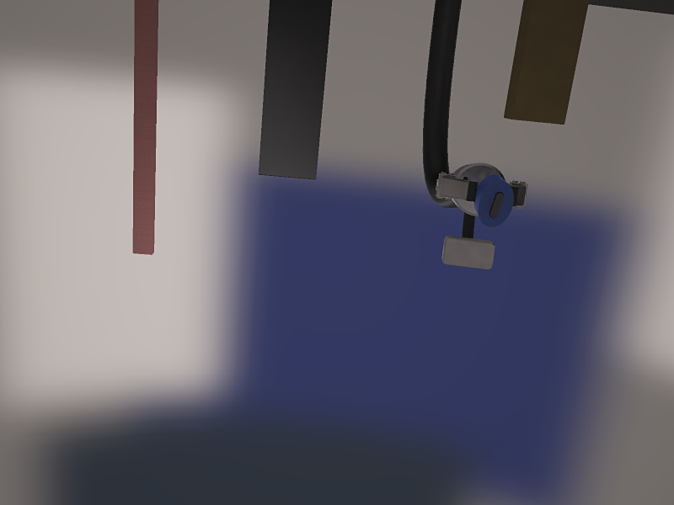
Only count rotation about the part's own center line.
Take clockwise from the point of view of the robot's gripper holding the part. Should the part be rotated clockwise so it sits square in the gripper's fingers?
Yes

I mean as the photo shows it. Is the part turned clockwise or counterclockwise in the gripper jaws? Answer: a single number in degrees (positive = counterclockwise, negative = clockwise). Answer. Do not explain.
-9.2

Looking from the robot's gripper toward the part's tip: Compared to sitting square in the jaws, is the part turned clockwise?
No
